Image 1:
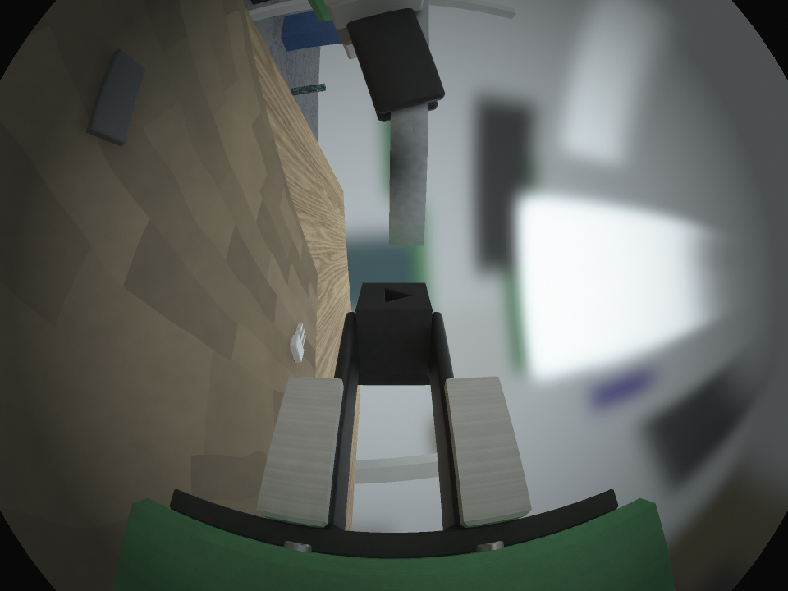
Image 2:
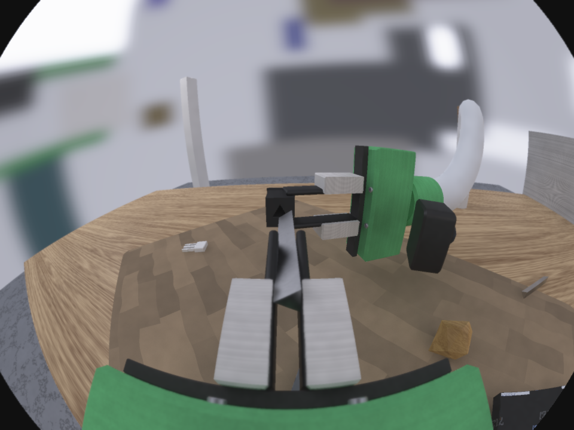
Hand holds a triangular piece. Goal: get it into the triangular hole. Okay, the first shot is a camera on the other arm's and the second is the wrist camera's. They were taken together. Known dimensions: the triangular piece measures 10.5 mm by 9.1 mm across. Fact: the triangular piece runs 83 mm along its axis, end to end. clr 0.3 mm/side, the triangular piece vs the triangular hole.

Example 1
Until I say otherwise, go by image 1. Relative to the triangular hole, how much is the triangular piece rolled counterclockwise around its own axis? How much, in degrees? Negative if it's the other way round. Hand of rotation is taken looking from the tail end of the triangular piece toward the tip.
-29
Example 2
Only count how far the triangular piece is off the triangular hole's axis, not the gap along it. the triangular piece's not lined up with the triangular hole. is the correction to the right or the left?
to the left
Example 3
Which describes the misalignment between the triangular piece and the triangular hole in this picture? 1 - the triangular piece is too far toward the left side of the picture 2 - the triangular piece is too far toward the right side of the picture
2
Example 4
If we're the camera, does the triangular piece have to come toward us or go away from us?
away from us
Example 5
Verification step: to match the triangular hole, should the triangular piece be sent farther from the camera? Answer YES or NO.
YES
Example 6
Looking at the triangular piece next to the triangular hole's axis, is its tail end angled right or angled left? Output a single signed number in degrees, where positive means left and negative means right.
-1
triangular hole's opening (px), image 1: (394, 294)
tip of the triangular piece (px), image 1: (405, 243)
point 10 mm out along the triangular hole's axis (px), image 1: (394, 268)
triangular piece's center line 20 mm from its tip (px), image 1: (407, 178)
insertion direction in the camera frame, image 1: [0.00, 0.91, 0.42]
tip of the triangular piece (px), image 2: (287, 217)
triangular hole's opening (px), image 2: (280, 212)
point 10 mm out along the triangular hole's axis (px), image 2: (279, 217)
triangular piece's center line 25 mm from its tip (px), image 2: (288, 231)
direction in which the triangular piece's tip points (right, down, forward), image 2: [-0.01, -0.32, 0.95]
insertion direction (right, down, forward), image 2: [0.00, -0.34, 0.94]
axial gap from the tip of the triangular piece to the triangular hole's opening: 20 mm
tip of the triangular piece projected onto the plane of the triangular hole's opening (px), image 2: (287, 208)
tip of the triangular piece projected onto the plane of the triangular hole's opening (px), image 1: (404, 302)
